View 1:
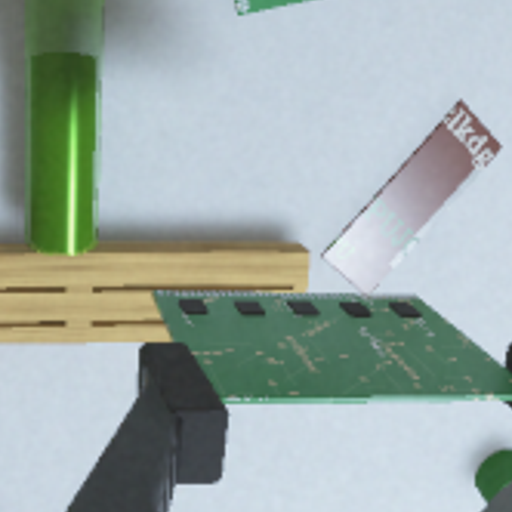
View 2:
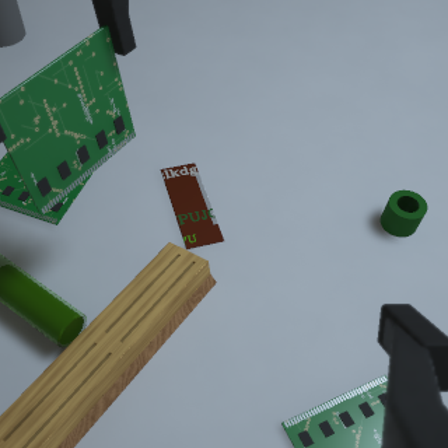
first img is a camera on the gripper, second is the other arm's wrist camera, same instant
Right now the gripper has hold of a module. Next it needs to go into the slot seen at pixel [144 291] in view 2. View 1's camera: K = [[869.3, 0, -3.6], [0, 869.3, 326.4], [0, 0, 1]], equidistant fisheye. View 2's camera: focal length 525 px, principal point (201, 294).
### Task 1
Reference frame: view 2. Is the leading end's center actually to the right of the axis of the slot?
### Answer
No
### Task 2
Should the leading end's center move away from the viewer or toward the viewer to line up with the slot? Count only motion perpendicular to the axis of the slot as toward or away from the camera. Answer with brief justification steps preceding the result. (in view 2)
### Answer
View 2: leading end at (90, 173), slot at (144, 291)
View 1: leading end at (289, 295), slot at (195, 288)
Let g be the gap along the axis, d the offset away from view 2's camera, and s the offset to the right in view 2
s ≈ -6.7 mm
In view 2 it looks 70.3 mm out along the axis: 0.64 g + 0.77 d + 0.01 s = 70.3
In view 1 it looks 19.1 mm across the axis (right is positive): 0.95 d + 0.32 s = 19.1
Solving: g = 83.0 mm, d = 22.4 mm
So: Toward
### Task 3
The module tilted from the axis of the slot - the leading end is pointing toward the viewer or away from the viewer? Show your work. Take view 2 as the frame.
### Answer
Leading end at (90, 173)
50 mm back along its center line: (60, 92)
If it were straight, that would be at (59, 90)
The difference has a component of 1.8 px toward the viewer
At about 1.11 px/mm, that's 1.8 / 1.11 = 1.6 mm
Its back end leans asin(1.6 / 50) = 2° that way, so its leading end points away from the viewer
So: Away
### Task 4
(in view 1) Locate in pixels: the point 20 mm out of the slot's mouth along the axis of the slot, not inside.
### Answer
(207, 304)
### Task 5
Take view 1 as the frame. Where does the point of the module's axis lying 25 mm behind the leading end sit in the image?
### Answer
(319, 328)
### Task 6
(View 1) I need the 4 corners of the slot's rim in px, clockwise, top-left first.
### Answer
(95, 286), (291, 284), (290, 290), (95, 292)
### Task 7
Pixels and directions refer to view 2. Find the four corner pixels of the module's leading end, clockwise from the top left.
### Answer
(42, 213), (132, 136), (134, 137), (44, 214)
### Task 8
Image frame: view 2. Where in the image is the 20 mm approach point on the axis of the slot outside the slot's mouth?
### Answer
(137, 272)
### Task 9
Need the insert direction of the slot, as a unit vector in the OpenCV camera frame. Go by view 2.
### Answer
[0.12, 0.60, 0.79]
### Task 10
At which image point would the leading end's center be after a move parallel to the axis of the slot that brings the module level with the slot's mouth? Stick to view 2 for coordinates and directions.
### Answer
(126, 270)
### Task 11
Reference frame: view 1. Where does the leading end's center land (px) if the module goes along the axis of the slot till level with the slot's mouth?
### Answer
(217, 227)
